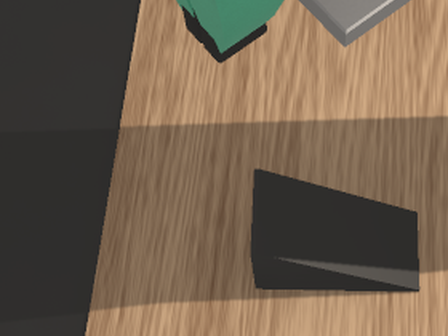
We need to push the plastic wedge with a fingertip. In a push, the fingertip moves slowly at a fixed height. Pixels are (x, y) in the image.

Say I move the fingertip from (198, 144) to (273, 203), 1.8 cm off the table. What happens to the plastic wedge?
It slides along with almost no turn.
